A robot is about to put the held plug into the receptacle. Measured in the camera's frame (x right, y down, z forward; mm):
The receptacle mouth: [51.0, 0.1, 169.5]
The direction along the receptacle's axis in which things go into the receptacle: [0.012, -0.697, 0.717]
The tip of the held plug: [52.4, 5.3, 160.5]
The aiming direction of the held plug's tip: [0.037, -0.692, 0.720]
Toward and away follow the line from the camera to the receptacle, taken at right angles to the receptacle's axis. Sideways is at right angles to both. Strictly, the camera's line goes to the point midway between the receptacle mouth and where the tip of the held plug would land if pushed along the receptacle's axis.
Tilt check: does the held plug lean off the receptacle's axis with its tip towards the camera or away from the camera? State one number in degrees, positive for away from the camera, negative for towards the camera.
1
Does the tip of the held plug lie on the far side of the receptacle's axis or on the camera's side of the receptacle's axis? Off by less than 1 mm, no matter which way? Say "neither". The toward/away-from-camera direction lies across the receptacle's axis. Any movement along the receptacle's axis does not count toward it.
Camera's side
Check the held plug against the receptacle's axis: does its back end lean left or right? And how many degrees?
Left, 1°
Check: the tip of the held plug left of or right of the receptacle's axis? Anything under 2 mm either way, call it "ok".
Right
